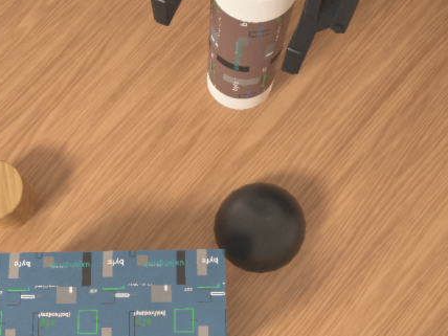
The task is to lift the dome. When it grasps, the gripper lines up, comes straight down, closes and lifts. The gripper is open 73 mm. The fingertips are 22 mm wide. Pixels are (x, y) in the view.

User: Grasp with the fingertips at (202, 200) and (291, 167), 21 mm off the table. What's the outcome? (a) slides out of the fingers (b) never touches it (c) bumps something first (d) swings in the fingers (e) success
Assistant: a
